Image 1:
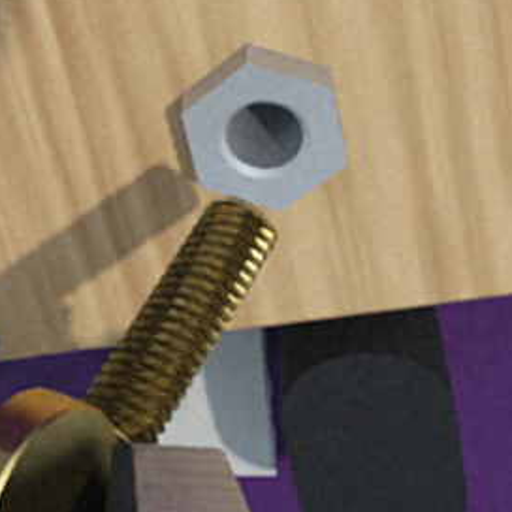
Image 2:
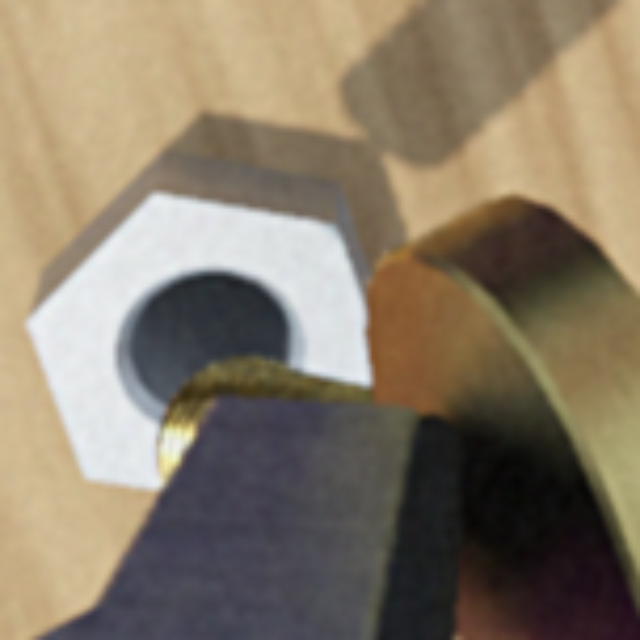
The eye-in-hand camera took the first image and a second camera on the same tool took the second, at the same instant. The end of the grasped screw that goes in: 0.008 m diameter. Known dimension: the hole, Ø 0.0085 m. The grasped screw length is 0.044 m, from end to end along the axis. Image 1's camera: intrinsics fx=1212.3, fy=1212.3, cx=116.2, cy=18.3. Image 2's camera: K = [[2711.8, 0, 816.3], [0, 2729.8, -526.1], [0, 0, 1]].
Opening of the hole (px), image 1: x=264, y=139
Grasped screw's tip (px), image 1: x=243, y=220
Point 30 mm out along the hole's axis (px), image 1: x=264, y=317
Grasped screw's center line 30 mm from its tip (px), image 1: x=84, y=477
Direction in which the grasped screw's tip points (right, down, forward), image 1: [0.52, -0.65, 0.55]
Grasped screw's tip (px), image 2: x=231, y=443
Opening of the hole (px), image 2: x=210, y=352
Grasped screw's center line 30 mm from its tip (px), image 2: x=516, y=526
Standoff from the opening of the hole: 12 mm
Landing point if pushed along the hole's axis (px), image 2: x=245, y=310
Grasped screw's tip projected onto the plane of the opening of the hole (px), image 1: x=245, y=156
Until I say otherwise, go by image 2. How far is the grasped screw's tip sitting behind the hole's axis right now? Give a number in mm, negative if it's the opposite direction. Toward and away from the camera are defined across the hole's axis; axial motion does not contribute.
-3
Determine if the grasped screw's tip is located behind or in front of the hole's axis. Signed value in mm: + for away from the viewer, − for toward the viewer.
-3
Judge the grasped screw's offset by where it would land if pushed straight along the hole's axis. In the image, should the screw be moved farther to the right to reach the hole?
No
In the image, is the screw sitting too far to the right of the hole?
Yes
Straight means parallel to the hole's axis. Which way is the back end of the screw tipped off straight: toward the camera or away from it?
The back end is tipped toward the camera.
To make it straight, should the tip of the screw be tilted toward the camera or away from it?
The tip should be tilted 27° toward the camera.
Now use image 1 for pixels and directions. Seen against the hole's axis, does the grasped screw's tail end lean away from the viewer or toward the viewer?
Away
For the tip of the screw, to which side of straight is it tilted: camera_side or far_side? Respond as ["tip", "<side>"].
["tip", "camera_side"]
